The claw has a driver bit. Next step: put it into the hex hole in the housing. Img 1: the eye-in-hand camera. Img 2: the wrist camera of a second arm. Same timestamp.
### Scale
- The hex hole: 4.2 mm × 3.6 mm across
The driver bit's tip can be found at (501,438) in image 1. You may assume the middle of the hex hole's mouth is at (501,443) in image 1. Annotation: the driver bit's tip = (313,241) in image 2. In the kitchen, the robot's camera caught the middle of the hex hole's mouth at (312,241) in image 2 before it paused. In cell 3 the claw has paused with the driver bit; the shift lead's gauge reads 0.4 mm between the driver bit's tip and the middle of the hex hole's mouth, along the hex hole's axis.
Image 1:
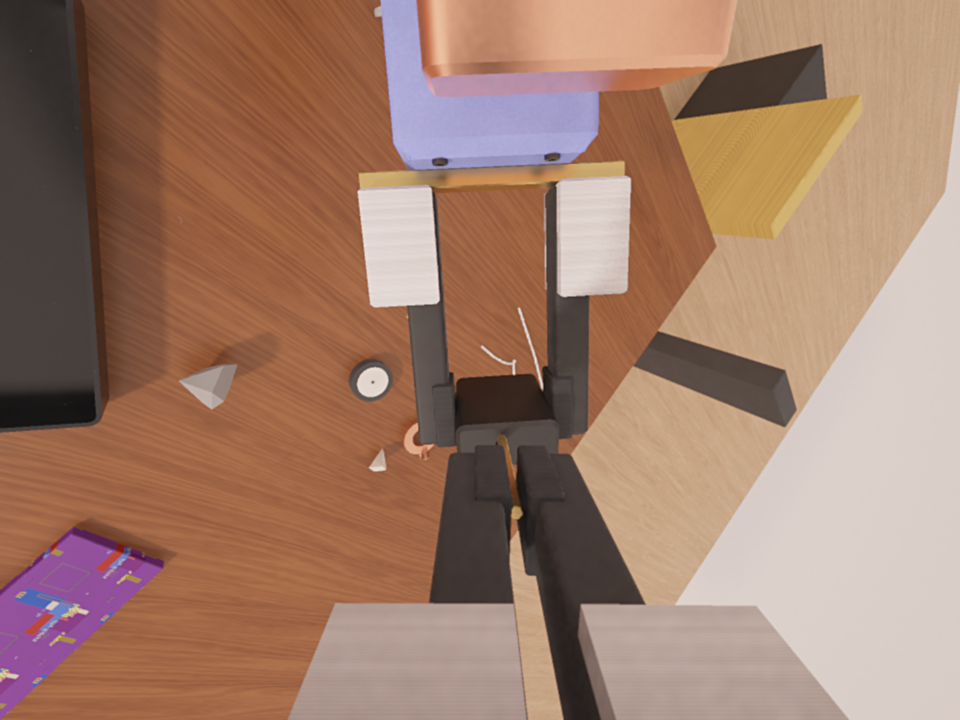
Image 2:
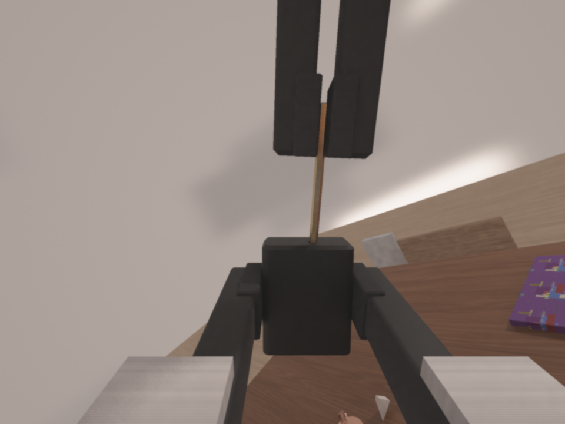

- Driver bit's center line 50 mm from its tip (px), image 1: (516,512)
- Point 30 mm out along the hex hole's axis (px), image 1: (512,500)
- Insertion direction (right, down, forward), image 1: [-0.05, -0.34, 0.94]
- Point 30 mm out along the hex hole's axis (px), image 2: (313,166)
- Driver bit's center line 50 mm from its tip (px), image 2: (324,104)
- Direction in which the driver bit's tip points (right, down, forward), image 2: [-0.03, 0.95, 0.31]
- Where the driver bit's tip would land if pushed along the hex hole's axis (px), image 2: (313,243)
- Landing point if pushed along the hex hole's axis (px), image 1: (501,437)

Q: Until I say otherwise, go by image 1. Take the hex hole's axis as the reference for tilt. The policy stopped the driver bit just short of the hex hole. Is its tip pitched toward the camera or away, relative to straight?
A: Its tip is pitched away from the camera.

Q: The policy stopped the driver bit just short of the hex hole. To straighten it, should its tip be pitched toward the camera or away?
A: Its tip should be pitched toward the camera.

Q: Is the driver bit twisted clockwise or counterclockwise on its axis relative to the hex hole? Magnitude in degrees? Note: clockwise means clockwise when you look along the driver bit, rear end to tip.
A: Can't tell exactly from this view: somewhere between 20.0° clockwise and 8.0° counterclockwise. I'd look again from closer, or from another side.

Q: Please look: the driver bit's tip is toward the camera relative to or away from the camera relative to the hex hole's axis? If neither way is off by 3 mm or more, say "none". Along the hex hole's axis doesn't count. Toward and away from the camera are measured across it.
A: none

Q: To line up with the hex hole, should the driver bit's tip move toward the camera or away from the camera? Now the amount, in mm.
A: Away, 2.2 mm

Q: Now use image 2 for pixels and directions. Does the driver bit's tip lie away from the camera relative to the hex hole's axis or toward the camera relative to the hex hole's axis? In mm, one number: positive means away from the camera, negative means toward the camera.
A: -2.2

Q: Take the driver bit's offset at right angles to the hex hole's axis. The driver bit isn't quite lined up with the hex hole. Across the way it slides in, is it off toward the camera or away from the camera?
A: toward
